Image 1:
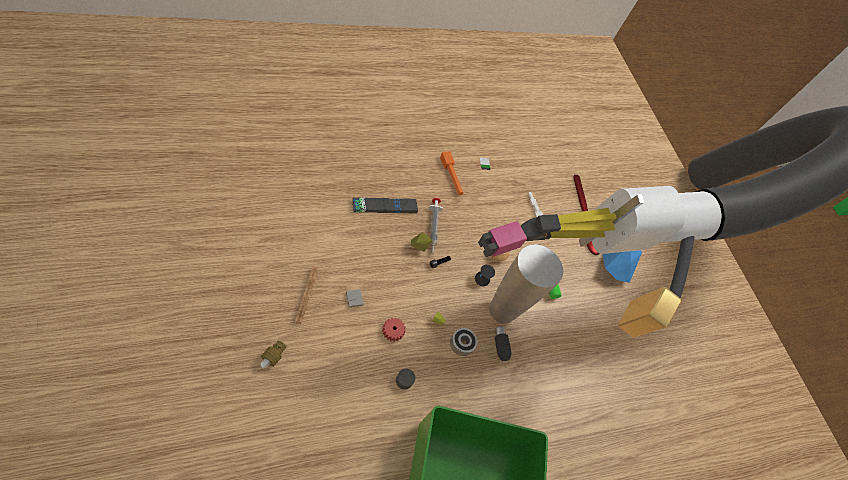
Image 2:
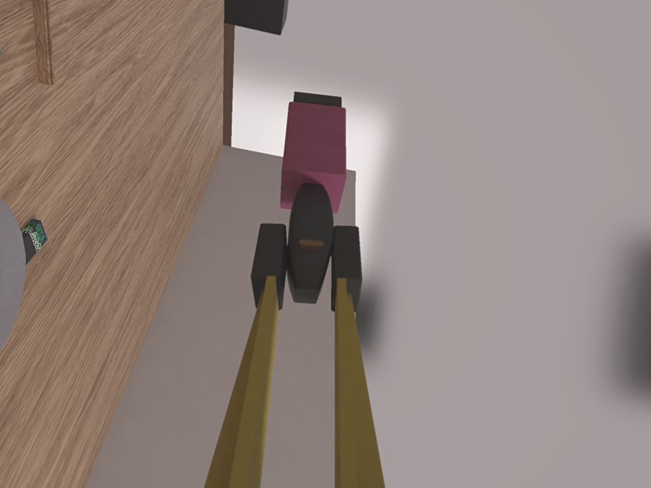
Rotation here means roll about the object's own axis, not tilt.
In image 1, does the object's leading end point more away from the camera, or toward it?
toward

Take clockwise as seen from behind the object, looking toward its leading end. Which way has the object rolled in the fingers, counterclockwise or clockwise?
clockwise
